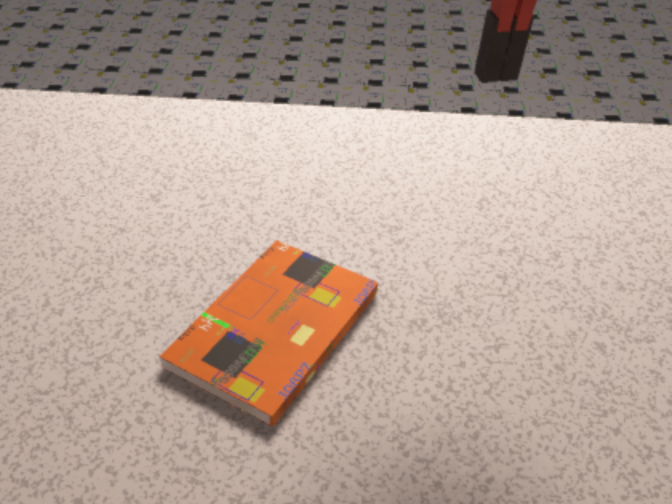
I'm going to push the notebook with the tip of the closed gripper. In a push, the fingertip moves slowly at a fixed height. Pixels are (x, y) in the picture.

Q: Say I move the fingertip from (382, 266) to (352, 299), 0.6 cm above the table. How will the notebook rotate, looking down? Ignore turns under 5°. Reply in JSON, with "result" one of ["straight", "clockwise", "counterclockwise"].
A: {"result": "clockwise"}
